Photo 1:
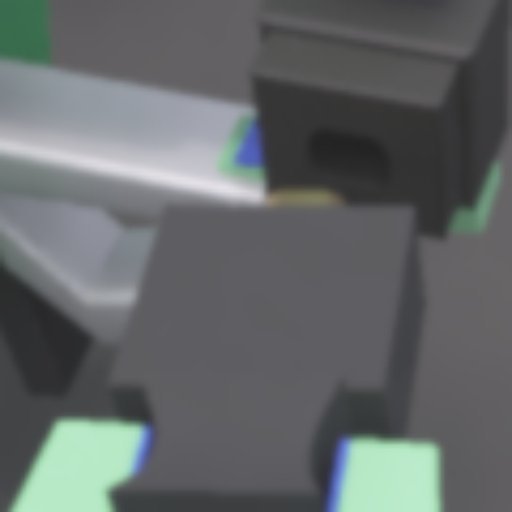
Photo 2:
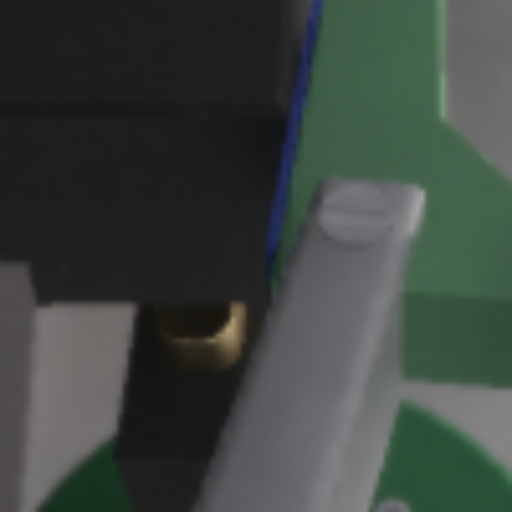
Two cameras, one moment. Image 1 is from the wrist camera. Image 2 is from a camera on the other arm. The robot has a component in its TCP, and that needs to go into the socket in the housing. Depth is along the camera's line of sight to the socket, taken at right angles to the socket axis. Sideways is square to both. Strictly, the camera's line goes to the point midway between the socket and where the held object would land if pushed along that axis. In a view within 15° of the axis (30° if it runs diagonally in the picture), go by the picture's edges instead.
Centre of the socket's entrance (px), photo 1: x=349, y=159
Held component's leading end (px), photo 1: x=308, y=216
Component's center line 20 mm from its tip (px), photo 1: x=276, y=354
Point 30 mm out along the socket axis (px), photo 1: x=252, y=358
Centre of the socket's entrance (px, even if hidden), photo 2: x=170, y=201
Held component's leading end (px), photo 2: x=197, y=293
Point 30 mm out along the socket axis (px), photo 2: x=198, y=413
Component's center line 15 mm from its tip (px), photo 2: x=217, y=368
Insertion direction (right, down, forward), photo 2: [0.06, -0.68, -0.73]
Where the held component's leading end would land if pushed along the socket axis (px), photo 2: x=187, y=208
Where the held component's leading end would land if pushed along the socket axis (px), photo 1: x=341, y=148
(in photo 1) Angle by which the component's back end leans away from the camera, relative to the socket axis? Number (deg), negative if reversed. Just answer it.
-5.6
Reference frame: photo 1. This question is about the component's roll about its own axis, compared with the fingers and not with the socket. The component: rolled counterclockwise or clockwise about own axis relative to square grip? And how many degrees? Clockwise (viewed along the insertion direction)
4.1° counterclockwise
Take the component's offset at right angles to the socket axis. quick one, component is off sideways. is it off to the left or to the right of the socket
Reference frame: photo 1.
to the left
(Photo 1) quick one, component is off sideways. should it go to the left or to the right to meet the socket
to the right
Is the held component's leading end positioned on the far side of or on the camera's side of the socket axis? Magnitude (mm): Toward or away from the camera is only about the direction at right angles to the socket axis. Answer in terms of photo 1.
1 mm to the camera's side
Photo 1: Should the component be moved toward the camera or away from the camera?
away from the camera
